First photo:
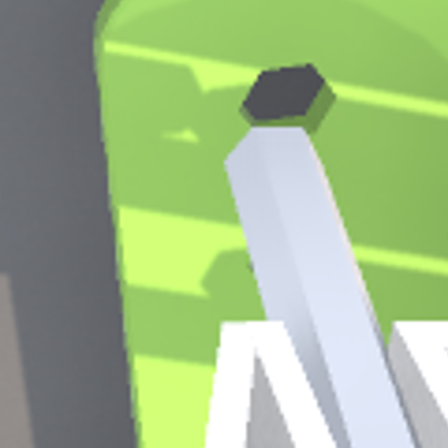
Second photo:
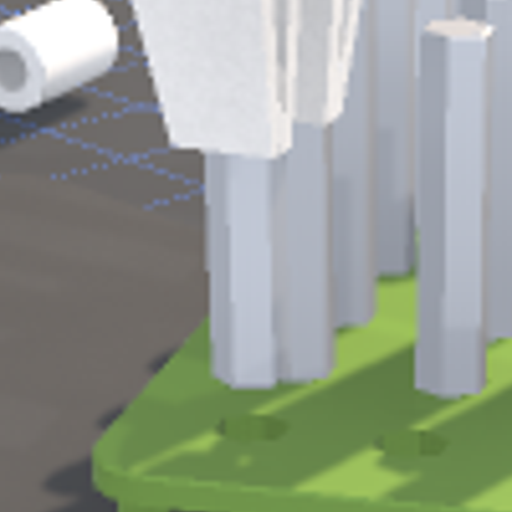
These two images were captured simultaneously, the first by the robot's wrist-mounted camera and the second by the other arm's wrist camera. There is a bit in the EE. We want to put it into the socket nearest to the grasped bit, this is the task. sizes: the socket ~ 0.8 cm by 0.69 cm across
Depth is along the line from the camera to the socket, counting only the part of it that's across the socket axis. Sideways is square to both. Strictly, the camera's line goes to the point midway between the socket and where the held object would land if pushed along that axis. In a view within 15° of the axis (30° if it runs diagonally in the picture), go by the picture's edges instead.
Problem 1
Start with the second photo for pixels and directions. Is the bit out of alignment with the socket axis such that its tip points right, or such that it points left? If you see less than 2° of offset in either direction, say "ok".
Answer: ok

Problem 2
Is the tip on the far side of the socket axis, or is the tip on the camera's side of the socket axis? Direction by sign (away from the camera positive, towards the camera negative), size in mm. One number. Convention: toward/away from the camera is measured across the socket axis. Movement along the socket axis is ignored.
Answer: -2.8

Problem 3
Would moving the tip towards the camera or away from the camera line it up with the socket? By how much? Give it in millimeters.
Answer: Away, 2.8 mm

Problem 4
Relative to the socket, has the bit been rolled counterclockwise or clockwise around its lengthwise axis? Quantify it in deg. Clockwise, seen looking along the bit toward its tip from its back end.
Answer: Clockwise, 10°
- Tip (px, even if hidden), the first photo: x=271, y=158
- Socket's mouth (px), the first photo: x=287, y=103
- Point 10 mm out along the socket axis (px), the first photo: x=316, y=172
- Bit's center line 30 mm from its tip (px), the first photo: x=352, y=416
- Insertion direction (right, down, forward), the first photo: [0.00, -0.53, 0.85]
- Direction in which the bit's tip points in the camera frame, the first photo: [0.04, -0.53, 0.84]
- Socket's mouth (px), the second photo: x=252, y=428
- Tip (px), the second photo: x=251, y=377
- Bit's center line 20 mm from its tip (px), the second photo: x=245, y=176
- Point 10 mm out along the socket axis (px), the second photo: x=250, y=330
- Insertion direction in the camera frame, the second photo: [-0.01, 0.86, 0.51]
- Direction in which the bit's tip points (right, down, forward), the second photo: [0.00, 0.84, 0.55]
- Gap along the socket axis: 6.2 mm
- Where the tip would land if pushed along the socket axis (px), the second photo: x=252, y=438
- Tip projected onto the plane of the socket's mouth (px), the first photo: x=255, y=116
